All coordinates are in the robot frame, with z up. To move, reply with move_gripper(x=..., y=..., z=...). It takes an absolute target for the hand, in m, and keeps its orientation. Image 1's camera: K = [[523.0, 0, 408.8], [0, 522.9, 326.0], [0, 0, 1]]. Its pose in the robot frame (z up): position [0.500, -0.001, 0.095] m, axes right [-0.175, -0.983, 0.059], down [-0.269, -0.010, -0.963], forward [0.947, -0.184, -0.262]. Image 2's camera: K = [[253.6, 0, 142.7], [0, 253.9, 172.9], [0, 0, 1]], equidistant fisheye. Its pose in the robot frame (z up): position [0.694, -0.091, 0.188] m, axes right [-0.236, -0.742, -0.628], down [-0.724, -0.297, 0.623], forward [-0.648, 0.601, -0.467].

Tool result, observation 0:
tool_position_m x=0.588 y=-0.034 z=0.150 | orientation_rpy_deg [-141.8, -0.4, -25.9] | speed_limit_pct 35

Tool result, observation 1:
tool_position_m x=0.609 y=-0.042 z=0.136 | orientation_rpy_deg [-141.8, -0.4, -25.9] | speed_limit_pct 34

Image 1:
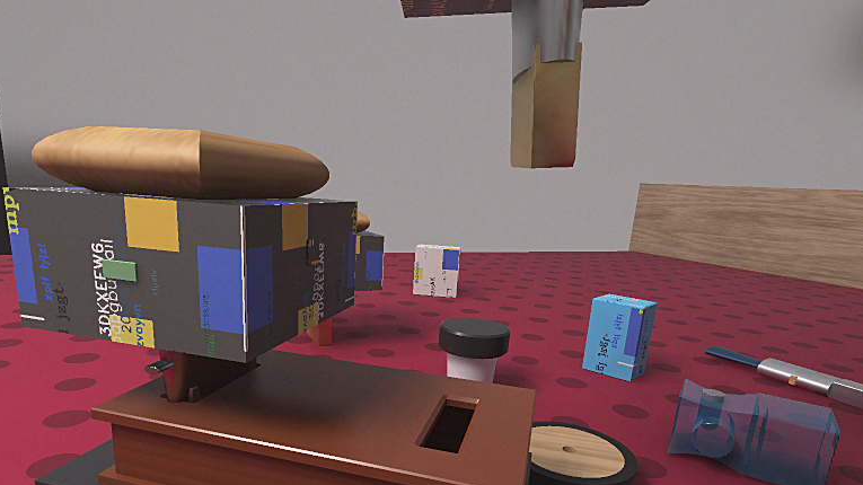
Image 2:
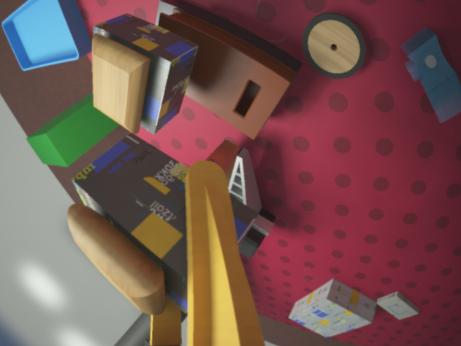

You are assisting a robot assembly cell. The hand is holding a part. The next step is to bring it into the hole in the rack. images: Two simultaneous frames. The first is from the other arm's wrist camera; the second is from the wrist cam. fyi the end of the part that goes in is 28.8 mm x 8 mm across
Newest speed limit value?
34%

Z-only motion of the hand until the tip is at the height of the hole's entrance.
move_gripper(x=0.609, y=-0.042, z=0.077)

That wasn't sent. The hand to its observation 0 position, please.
move_gripper(x=0.588, y=-0.034, z=0.150)

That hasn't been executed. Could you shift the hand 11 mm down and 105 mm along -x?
move_gripper(x=0.504, y=-0.042, z=0.125)
